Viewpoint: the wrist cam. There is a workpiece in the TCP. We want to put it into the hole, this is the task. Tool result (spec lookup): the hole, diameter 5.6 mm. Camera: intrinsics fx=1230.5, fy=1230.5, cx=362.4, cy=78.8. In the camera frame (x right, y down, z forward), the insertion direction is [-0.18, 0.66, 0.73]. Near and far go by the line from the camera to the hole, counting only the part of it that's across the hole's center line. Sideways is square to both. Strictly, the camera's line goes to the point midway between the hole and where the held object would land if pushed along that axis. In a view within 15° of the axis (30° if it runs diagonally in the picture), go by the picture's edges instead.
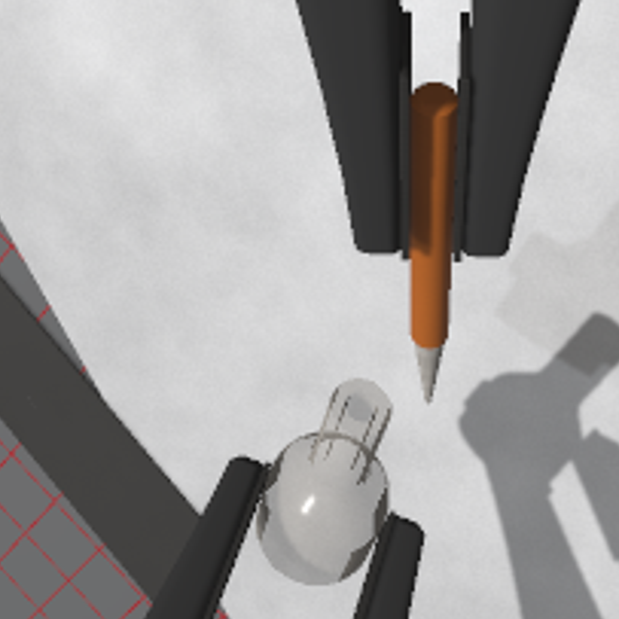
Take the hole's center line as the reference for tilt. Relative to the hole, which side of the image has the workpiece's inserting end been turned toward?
Right

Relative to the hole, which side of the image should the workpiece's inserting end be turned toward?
Left
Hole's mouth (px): (361, 406)
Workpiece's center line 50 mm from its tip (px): (431, 222)
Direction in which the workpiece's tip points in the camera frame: [0.03, 0.69, 0.73]
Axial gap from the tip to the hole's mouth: 4.5 mm
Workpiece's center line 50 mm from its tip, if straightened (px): (507, 230)
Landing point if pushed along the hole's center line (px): (422, 413)
